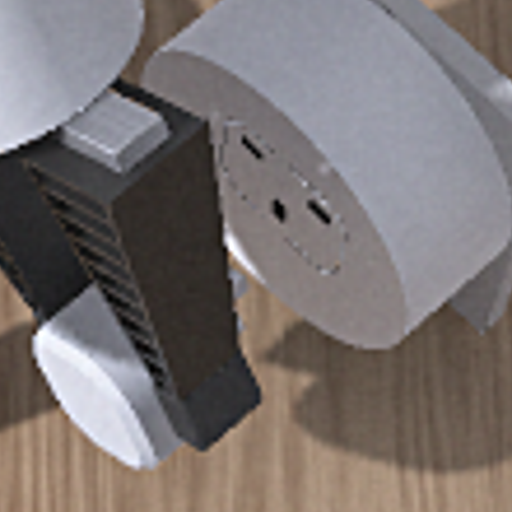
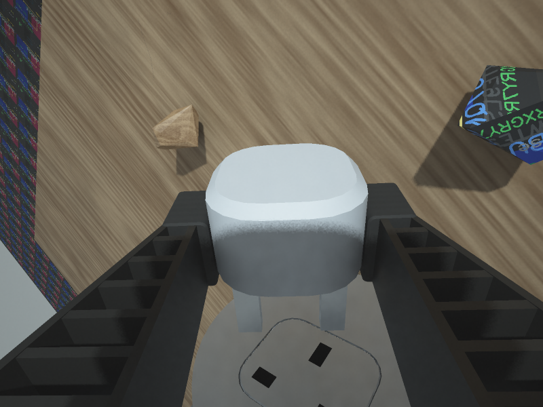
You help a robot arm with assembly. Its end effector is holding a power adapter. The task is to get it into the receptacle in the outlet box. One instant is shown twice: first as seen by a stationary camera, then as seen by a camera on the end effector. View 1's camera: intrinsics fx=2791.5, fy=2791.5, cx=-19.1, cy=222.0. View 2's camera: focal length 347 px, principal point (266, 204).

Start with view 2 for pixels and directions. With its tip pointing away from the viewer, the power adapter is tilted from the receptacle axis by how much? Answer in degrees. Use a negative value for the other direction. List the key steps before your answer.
If it were straight, the power adapter would be seen about 44° from end-on
It's seen about 44° from end-on
Its tail end leans 44 - 44 = 0°
Final answer: 0

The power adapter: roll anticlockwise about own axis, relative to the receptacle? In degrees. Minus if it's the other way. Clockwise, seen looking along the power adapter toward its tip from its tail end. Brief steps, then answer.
Across its tip, its midline runs from (242, 302) to (337, 299)
Matched to the receptacle, that would run from (252, 283) to (333, 321)
So it's rolled about 34° anticlockwise
Final answer: 34

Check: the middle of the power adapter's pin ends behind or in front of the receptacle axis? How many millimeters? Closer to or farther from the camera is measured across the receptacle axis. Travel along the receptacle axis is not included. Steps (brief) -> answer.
View 2: tip at (289, 300), receptacle at (309, 371)
View 1: tip at (224, 289), receptacle at (281, 197)
Let g be the gap along the axis, d the offset away from view 2's camera, and s the offset to the right in view 2
s ≈ -5.4 mm
In view 2 it looks 18.7 mm out along the axis: 0.56 g + 0.83 d + 0.03 s = 18.7
In view 1 it looks 23.8 mm out along the axis: 0.93 g + 0.24 d + 0.26 s = 23.8
Solving: g = 25.7 mm, d = 5.4 mm
Final answer: behind, 5.4 mm
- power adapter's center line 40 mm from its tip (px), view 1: (97, 398)
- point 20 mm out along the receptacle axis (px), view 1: (220, 249)
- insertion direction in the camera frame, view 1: [0.75, -0.61, 0.27]
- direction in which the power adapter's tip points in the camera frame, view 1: [0.75, -0.61, 0.27]
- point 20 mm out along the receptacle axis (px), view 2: (309, 328)
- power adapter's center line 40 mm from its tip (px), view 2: (285, 180)
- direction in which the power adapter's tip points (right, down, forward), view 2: [0.06, 0.86, 0.50]
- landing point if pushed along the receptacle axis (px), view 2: (292, 356)
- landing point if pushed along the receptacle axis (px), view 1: (303, 222)
